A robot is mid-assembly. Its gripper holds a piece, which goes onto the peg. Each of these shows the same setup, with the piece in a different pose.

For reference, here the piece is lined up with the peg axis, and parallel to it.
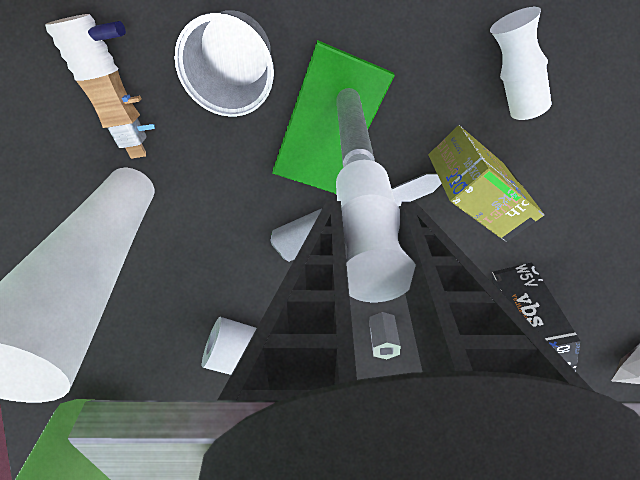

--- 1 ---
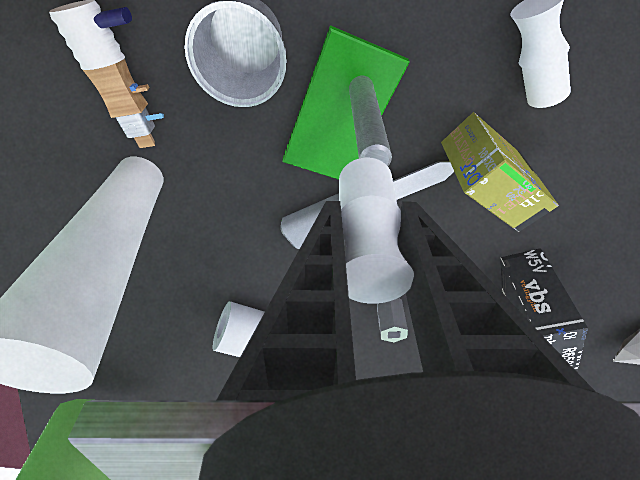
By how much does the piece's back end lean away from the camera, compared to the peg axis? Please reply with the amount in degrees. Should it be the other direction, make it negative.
-1.3
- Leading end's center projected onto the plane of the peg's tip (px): (362, 161)

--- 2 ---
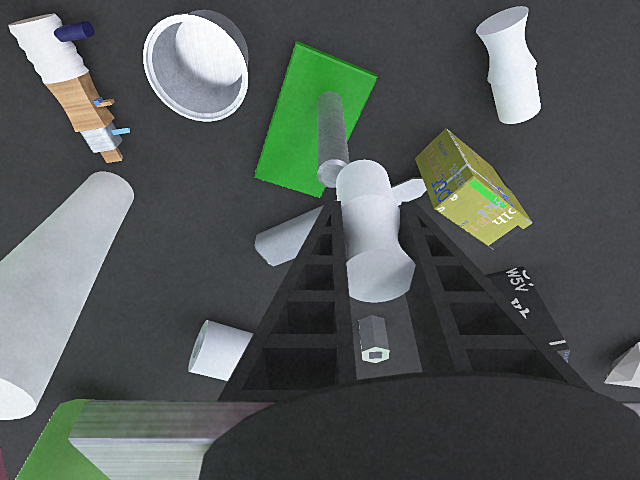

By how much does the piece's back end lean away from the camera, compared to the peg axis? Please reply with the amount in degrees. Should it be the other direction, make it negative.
-1.1

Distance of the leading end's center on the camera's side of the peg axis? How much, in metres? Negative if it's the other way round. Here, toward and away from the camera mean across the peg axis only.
-0.0015
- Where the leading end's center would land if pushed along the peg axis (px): (361, 176)

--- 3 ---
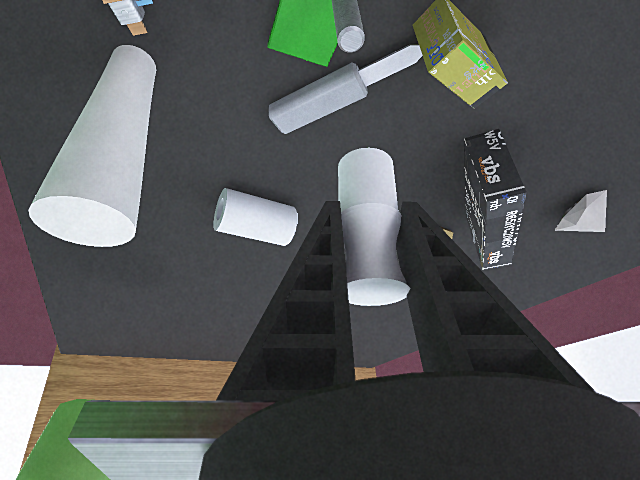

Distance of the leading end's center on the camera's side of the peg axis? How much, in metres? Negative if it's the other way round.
0.0024
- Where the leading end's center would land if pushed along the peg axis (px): (344, 37)
